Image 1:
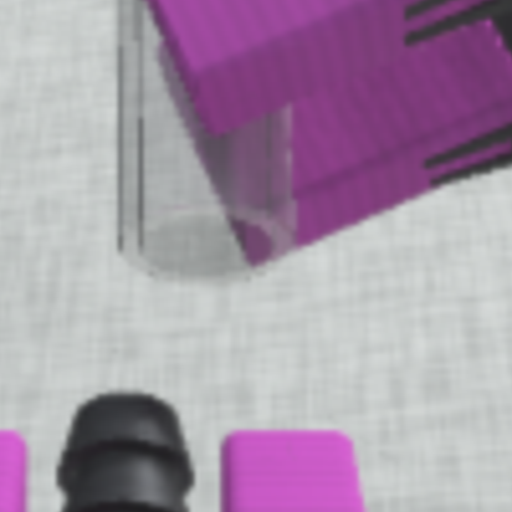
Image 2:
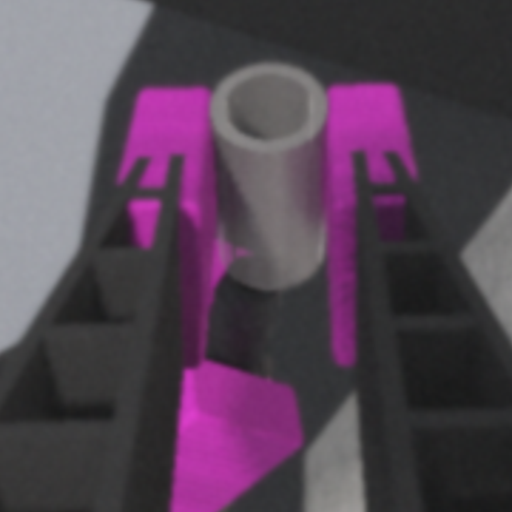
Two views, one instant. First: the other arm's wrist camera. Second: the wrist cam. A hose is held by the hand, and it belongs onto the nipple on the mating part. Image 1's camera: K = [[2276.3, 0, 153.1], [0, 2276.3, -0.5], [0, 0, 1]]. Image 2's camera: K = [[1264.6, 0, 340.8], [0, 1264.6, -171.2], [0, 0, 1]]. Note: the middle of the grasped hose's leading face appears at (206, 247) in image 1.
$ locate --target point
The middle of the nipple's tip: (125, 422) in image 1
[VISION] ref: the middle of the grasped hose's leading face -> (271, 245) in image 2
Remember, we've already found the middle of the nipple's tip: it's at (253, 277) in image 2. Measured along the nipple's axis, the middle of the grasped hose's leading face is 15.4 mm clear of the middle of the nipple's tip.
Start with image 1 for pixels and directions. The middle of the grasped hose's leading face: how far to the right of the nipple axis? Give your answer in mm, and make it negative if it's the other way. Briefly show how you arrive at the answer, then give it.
Leading end at (206, 247), nipple at (125, 422)
Gap along the axis ≈ 15.4 mm
Pushed straight on, it lands at (209, 410)
Its miss has a component of 84.0 px to the right
Scale that way ≈ 13.45 px/mm
Offset = 84.0 / 13.45 = 6.2 mm
Answer: +6.2

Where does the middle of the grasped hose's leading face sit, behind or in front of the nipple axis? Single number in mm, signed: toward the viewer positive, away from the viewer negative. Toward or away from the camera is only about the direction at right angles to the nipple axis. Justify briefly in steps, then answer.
Image 1: leading end at (206, 247), nipple at (125, 422)
Image 2: leading end at (271, 245), nipple at (253, 277)
Let g be the gap along the axis, d the offset away from image 1's camera, and s the offset to the right in image 1
s ≈ 6.2 mm
In image 1 it looks 13.6 mm out along the axis: 0.83 g - 0.56 d + 0.01 s = 13.6
In image 2 it looks 1.1 mm across the axis (right is positive): 0.92 d + 0.39 s = 1.1
Solving: g = 15.3 mm, d = -1.4 mm
Answer: +1.4

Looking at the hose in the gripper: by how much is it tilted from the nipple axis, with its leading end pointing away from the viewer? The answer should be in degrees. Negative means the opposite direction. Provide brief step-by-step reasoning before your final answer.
Leading end at (206, 247)
10 mm back along its center line: (203, 136)
If it were straight, that would be at (204, 151)
The difference has a component of 16.5 px toward the viewer
At about 8.08 px/mm, that's 16.5 / 8.08 = 2.0 mm
Its back end leans asin(2.0 / 10) = 12° that way, so its leading end points away from the viewer
Answer: +12
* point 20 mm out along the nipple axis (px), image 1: (128, 214)
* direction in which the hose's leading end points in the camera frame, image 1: [0.01, 0.84, -0.54]
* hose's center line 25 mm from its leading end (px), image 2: (269, 114)
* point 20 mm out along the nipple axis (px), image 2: (280, 184)
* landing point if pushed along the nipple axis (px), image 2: (250, 316)

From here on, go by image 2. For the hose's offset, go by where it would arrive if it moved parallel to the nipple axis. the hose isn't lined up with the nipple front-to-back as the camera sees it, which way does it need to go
back, away from the camera

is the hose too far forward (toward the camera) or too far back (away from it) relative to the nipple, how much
too far forward, 6.3 mm
